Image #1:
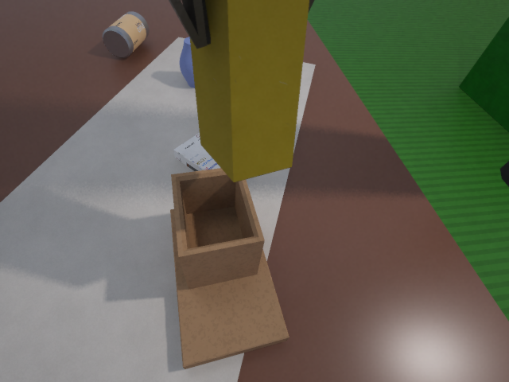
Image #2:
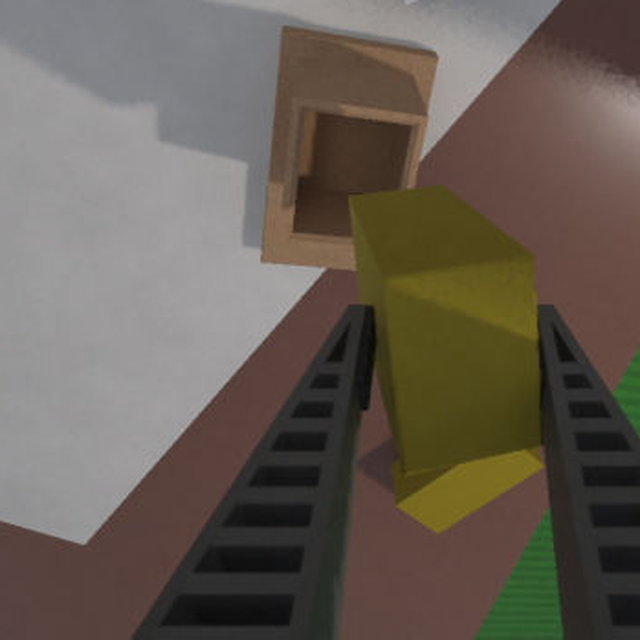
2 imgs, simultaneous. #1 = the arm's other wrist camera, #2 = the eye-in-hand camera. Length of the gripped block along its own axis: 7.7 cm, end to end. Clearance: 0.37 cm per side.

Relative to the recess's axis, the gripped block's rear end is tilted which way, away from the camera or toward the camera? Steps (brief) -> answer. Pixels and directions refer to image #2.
If it were straight, the gripped block would be seen about 34° from end-on
It's seen about 18° from end-on
Its rear end leans 34 - 18 = 16° toward the camera, so its leading end points away from the camera
Answer: toward
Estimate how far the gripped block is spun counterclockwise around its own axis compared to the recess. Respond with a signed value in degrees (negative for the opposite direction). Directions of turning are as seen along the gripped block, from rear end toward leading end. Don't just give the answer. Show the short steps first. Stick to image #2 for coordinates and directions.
Across its leading end, its midline runs from [357, 259] to [444, 247]
Matched to the recess, that would run from [357, 249] to [444, 257]
So it's rolled about 13° counterclockwise
Answer: +13
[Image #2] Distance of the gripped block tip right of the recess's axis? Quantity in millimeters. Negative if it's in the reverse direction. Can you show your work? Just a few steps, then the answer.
Leading end at [401, 253], recess at [350, 182]
Gap along the axis ≈ 38.3 mm
Pushed straight in, it lands at [391, 193]
Its miss has a component of 38.9 px right
Scale that way ≈ 2.9 px/mm
Offset = 38.9 / 2.9 = 13.4 mm
Answer: +13.4
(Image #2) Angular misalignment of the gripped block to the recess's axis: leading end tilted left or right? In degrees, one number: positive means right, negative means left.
-5
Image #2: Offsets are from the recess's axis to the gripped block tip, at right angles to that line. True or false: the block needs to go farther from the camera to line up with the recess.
False
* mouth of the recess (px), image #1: [214, 204]
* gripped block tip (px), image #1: [243, 156]
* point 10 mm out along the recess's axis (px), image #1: [213, 194]
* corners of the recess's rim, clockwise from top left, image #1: [179, 178], [236, 171], [254, 234], [186, 247]
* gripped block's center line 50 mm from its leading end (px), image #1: [242, 32]
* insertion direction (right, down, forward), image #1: [-0.08, 0.62, 0.78]
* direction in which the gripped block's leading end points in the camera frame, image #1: [-0.02, 0.83, 0.56]
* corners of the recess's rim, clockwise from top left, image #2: [305, 112], [413, 127], [390, 244], [291, 235]
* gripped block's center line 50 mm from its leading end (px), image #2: [437, 314]
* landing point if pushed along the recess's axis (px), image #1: [240, 204]
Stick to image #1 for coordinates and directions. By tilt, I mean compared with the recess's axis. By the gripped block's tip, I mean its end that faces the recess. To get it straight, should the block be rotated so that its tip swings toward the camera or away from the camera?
Away from the camera
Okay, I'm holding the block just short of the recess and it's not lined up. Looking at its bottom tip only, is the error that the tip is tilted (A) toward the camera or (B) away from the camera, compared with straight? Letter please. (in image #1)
A
